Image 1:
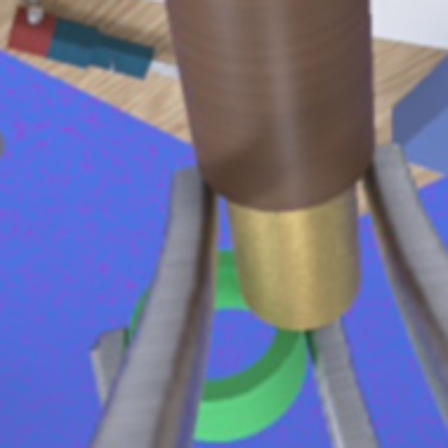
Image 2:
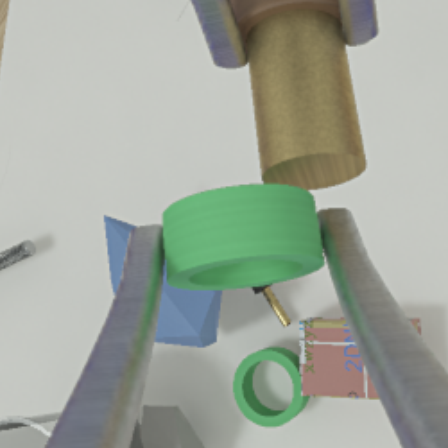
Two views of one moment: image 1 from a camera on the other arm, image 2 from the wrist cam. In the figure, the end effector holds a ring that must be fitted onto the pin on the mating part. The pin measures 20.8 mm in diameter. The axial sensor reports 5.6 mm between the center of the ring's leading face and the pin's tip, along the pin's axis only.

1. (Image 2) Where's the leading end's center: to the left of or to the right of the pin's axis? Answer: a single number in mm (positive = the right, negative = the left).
-15.5
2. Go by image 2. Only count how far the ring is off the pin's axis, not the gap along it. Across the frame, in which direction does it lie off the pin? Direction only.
left
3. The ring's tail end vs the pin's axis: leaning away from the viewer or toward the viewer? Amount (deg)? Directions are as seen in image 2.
Away, 2°
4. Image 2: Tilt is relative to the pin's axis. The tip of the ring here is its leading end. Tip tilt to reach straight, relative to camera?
2° away from the camera.
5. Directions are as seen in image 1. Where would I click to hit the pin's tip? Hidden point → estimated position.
(300, 276)
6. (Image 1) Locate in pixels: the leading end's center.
(214, 319)
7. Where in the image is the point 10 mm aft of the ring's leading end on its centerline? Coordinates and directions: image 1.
(222, 351)
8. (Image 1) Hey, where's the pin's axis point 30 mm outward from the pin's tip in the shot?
(311, 375)
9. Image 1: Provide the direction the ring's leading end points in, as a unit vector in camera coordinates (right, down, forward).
[-0.09, -0.76, -0.64]
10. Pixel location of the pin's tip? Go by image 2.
(314, 173)
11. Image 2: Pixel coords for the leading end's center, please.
(238, 208)
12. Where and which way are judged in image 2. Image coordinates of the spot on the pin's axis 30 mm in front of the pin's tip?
(336, 329)
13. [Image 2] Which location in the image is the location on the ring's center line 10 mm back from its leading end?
(244, 259)
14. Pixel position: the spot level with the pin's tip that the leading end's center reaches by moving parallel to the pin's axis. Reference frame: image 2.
(235, 181)
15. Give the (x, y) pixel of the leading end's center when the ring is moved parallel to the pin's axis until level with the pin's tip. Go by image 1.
(210, 300)
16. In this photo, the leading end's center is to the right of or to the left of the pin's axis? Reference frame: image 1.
Left
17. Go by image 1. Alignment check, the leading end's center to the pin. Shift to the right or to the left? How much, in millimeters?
Right, 15.4 mm
